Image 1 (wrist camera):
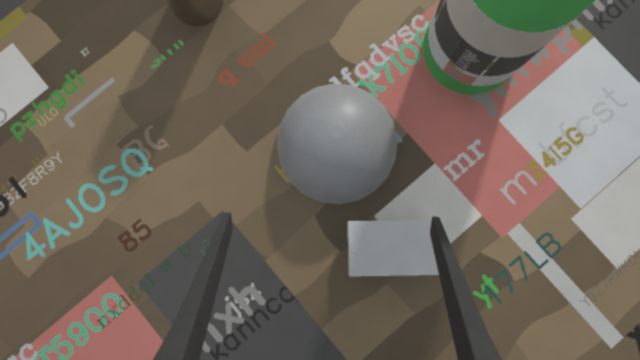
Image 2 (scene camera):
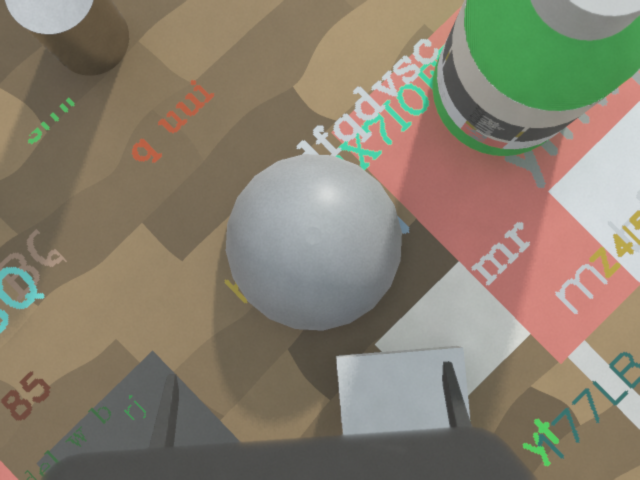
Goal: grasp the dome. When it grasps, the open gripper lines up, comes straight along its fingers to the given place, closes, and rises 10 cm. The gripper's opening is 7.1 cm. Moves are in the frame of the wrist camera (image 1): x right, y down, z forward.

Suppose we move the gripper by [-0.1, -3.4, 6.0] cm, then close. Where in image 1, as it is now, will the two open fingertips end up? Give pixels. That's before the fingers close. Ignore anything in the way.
[251, 139] and [400, 142]

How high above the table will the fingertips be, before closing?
1.0 cm

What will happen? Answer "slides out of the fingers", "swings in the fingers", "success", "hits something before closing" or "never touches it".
success

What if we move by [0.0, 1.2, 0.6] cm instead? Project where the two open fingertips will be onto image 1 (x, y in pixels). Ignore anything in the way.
[234, 250] and [427, 254]
